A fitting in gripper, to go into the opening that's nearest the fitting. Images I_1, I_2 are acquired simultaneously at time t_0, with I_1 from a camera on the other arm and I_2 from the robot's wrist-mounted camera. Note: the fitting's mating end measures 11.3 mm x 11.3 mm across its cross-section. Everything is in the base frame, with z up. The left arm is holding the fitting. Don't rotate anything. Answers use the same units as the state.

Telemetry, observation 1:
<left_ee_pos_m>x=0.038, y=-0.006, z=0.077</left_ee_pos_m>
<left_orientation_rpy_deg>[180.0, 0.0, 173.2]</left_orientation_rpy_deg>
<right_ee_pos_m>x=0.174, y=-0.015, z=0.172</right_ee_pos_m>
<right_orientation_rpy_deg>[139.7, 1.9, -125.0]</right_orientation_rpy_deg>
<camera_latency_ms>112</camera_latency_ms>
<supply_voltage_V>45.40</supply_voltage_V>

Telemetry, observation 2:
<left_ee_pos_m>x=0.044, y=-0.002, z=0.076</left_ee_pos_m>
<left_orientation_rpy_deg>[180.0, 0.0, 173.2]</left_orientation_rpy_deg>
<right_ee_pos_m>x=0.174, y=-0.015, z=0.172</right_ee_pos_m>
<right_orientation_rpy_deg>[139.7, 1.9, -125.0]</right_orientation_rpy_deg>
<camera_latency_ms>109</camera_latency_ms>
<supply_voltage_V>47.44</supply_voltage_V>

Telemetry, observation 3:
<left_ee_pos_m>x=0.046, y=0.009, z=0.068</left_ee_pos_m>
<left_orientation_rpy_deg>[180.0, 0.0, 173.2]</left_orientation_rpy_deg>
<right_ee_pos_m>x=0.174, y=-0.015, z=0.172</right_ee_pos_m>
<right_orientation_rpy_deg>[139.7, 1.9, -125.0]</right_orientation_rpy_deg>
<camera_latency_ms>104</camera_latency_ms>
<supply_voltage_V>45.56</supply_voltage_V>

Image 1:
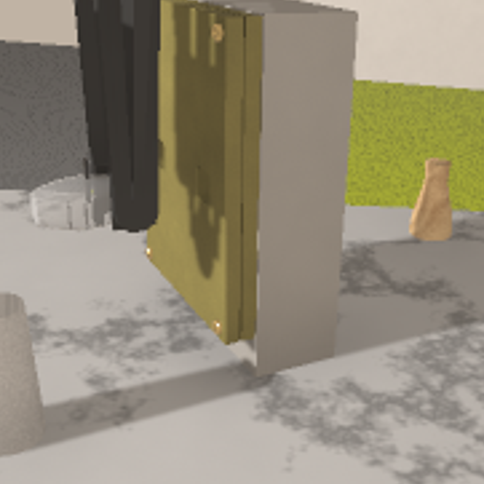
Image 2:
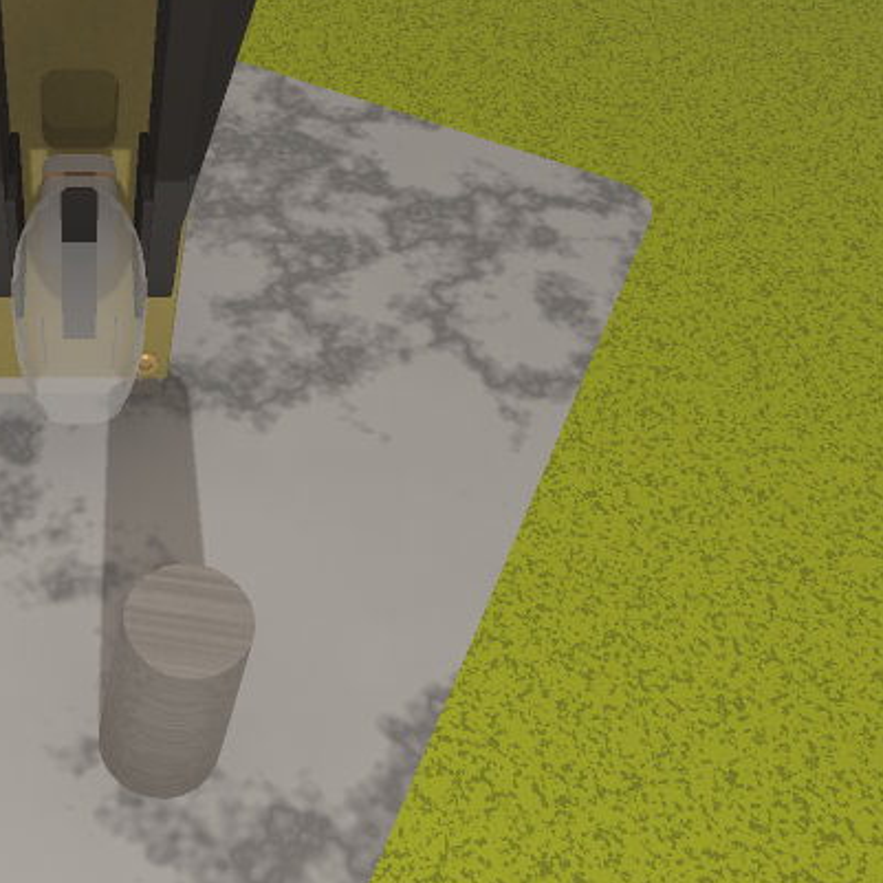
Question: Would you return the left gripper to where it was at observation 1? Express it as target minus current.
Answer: x=-0.008, y=-0.015, z=0.009
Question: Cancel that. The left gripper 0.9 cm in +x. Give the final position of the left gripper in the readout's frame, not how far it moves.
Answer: x=0.055, y=0.009, z=0.068
